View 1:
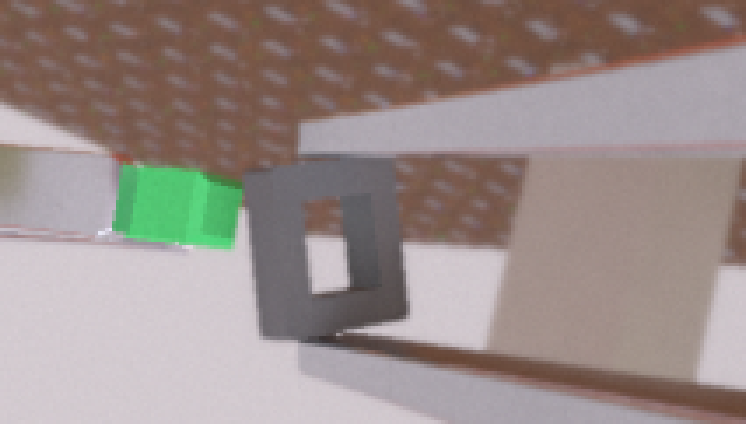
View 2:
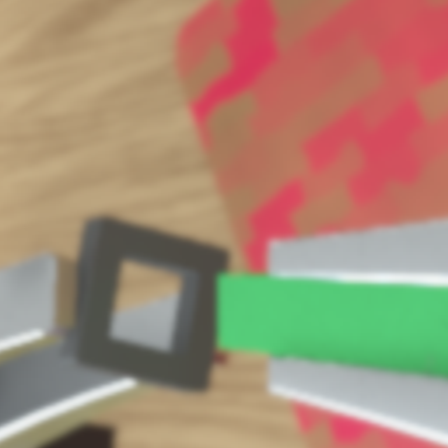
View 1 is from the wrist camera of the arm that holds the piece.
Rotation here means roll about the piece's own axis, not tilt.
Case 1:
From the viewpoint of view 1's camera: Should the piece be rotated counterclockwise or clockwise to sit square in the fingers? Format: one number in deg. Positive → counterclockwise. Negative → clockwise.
-4.3
